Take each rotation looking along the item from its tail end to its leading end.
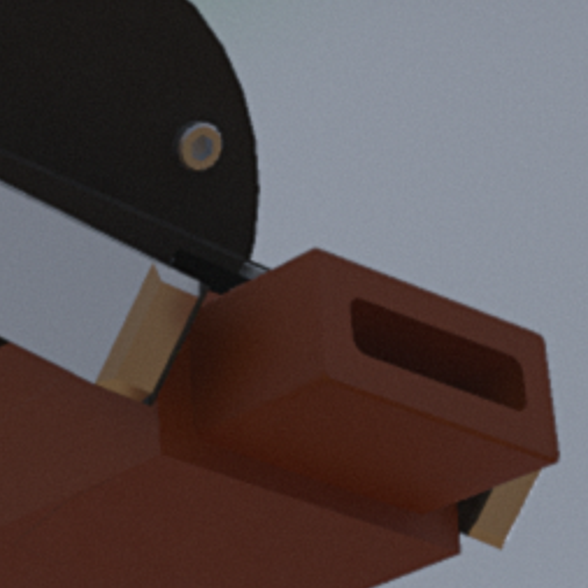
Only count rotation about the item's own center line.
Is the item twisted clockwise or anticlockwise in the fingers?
clockwise
